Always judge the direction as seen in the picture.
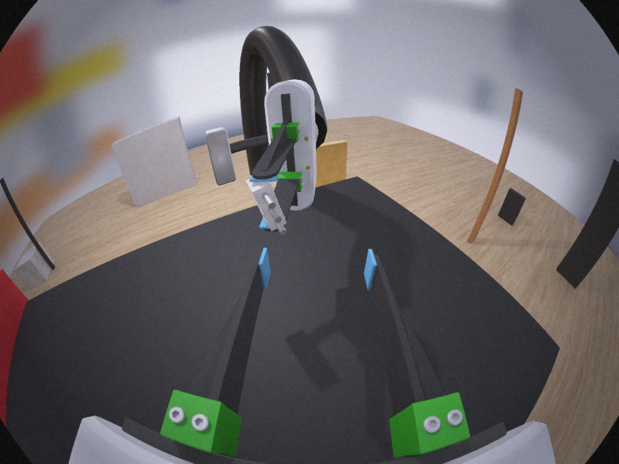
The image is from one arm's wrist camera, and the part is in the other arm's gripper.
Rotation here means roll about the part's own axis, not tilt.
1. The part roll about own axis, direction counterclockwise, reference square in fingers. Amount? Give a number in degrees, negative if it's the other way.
12.1
